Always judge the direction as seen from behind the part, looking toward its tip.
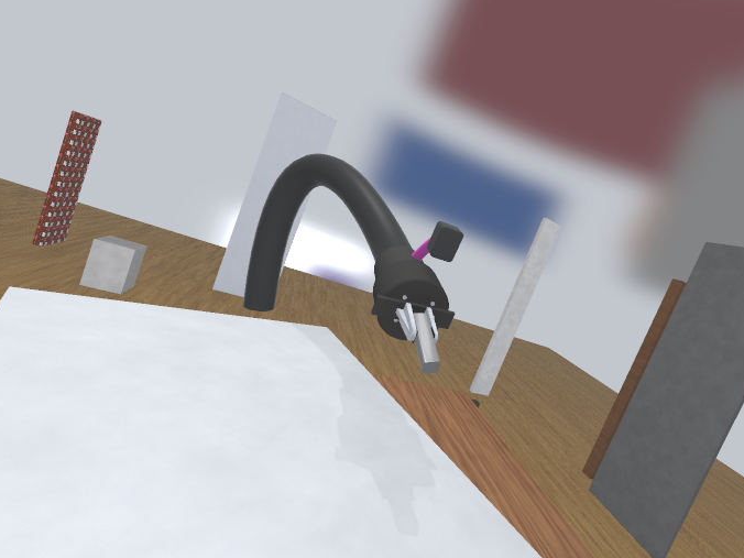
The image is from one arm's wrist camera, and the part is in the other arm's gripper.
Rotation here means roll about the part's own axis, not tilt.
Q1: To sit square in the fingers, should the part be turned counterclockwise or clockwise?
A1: Counterclockwise

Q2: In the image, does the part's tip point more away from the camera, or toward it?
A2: Toward
